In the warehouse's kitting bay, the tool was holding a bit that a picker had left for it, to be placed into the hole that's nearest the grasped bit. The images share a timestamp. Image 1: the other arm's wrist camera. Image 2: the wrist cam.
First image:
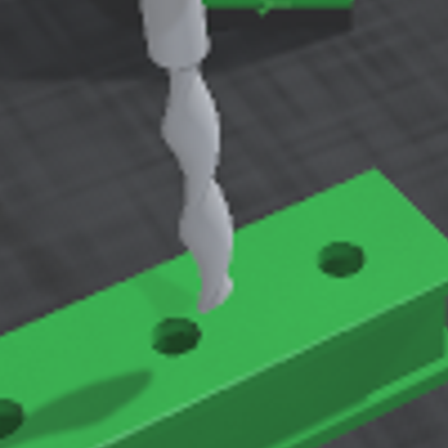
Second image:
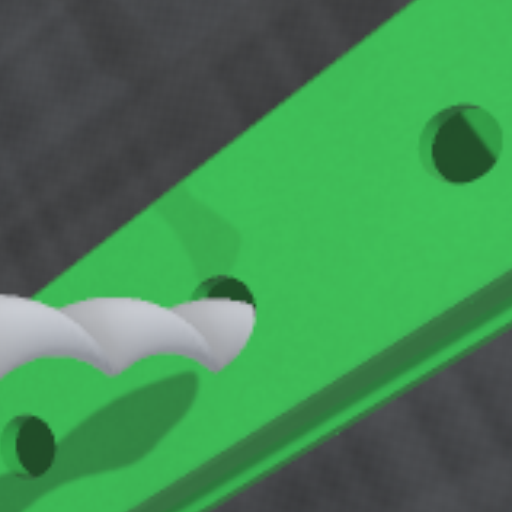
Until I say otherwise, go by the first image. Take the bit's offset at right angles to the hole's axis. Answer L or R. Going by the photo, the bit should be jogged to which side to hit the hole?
L
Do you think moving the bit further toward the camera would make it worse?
Yes
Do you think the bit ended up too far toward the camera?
Yes
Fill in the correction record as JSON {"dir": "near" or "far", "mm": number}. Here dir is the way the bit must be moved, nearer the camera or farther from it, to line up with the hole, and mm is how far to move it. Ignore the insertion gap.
{"dir": "far", "mm": 3.7}
